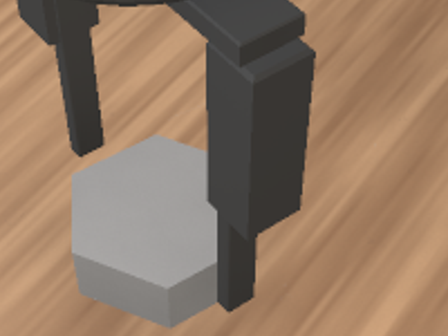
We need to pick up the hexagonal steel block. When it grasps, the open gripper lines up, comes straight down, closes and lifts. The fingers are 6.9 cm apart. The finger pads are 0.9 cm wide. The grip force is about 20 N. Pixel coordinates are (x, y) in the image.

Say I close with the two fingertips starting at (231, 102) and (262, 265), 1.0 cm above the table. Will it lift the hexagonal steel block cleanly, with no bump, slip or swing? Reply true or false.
false
